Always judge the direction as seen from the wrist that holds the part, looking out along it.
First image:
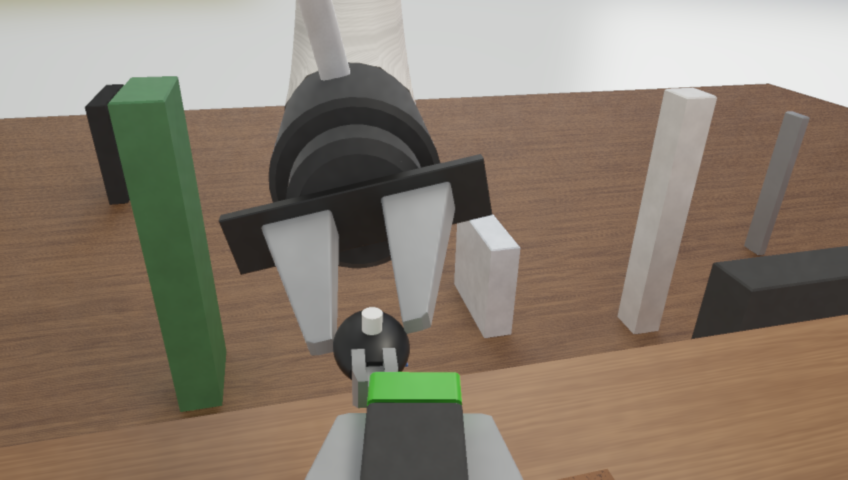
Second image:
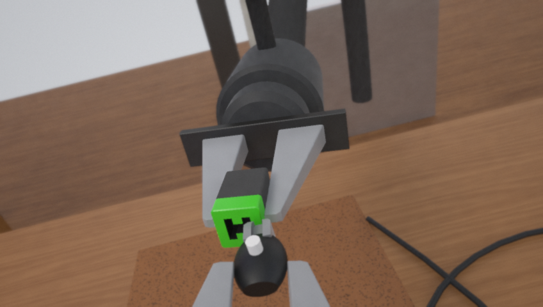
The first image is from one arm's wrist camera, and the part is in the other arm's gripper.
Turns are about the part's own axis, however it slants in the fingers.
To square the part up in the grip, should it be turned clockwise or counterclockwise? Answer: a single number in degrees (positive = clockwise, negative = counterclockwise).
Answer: +14
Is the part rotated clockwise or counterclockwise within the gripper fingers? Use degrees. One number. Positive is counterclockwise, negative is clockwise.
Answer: +14
